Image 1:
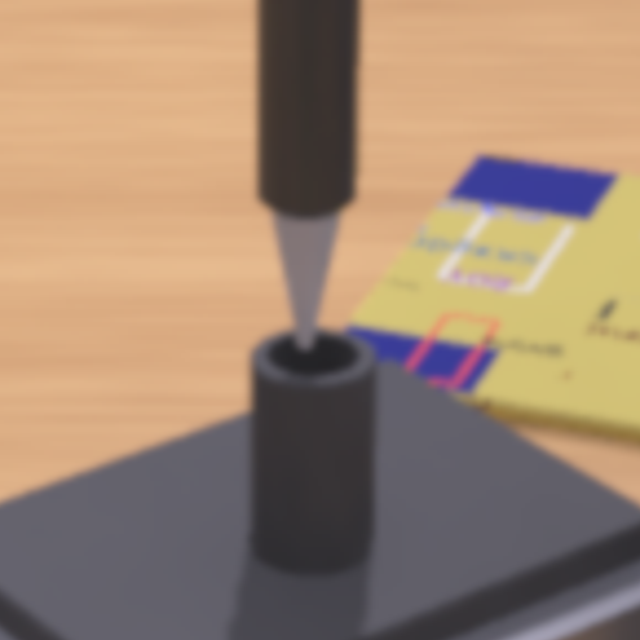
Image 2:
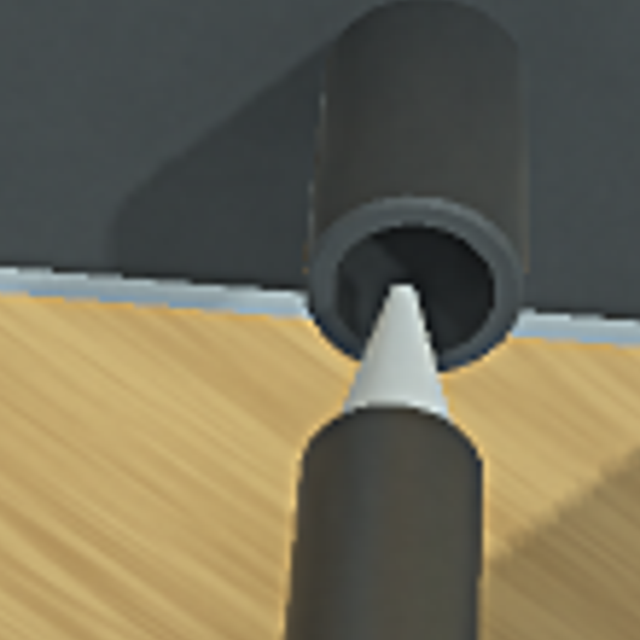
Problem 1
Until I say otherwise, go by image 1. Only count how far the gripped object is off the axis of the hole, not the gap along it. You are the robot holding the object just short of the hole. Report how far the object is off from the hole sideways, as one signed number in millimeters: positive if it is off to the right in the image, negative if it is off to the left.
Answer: -0.8 mm
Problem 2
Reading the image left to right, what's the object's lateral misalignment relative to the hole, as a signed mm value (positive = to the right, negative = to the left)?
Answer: -0.8 mm
